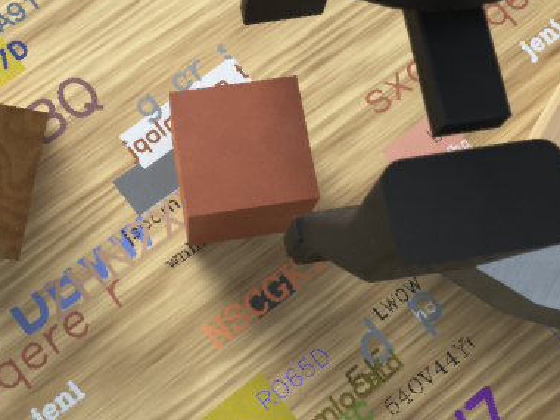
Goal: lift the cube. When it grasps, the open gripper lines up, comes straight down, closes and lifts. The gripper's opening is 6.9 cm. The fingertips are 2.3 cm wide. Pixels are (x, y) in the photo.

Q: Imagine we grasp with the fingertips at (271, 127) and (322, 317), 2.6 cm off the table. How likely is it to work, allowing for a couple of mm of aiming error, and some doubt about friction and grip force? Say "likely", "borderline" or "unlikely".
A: unlikely
